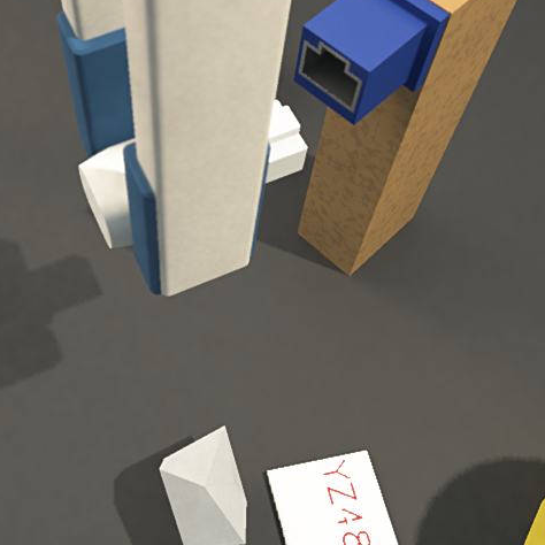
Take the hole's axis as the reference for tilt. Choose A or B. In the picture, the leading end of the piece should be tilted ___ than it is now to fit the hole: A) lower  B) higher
B
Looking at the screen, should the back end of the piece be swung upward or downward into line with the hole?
downward
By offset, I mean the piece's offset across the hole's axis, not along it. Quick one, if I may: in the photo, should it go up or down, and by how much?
Up, 4 mm
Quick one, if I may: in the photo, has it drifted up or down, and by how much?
Down, 4 mm
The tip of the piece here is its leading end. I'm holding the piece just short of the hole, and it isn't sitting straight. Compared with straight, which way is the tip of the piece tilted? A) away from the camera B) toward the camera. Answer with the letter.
B
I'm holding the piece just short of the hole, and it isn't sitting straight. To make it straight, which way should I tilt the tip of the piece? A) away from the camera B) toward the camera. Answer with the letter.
A
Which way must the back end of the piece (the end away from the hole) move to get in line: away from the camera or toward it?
Toward it
